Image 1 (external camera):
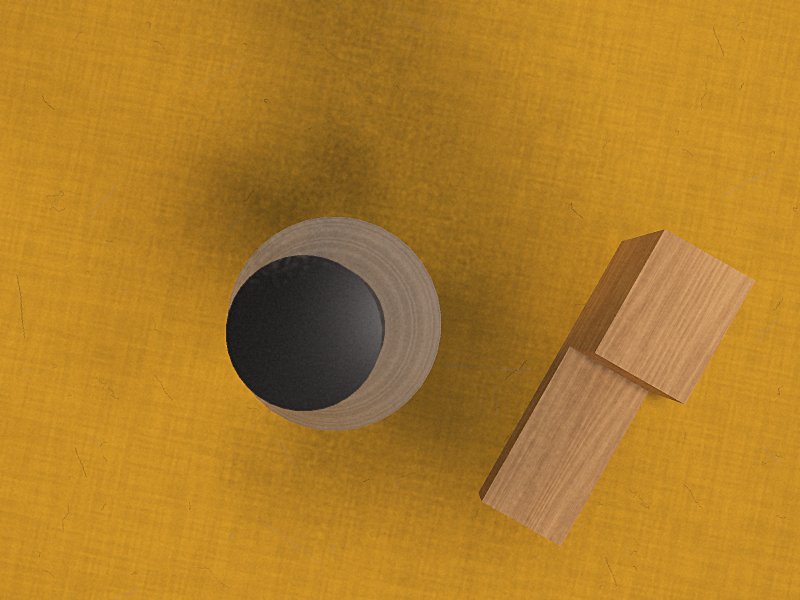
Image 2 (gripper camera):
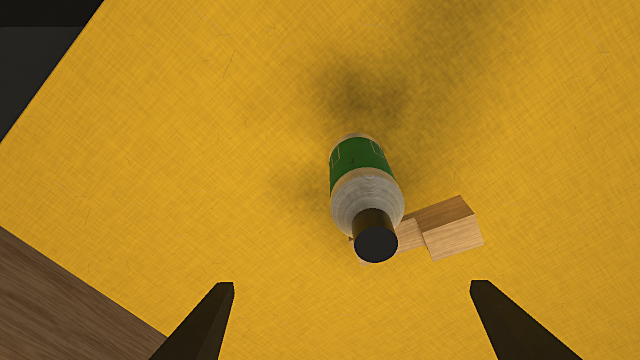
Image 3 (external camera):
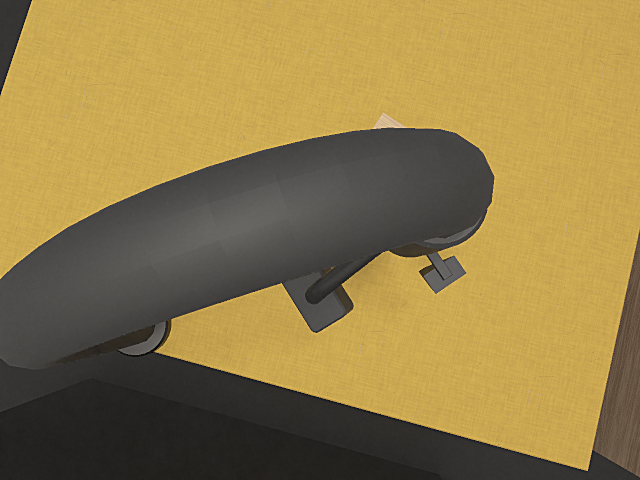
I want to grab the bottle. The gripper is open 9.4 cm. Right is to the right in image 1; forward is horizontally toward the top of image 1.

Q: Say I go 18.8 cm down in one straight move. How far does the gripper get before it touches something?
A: About 16.4 cm
